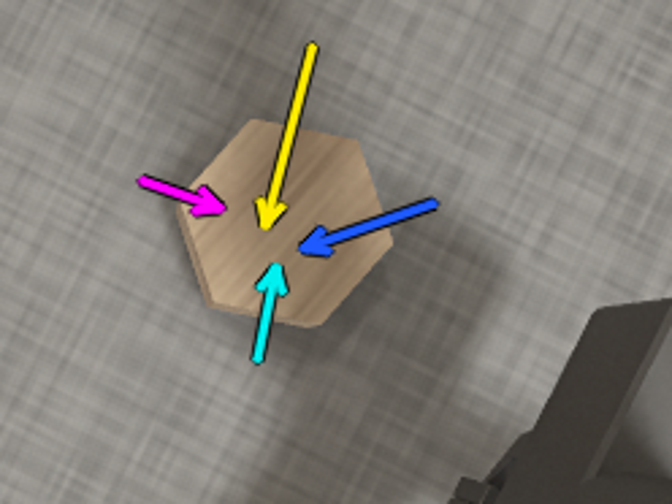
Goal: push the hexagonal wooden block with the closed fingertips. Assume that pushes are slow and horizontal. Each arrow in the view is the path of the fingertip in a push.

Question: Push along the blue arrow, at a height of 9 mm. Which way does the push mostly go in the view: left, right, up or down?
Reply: left

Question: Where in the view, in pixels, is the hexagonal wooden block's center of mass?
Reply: (280, 226)

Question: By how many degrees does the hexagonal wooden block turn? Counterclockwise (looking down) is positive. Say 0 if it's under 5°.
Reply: -34
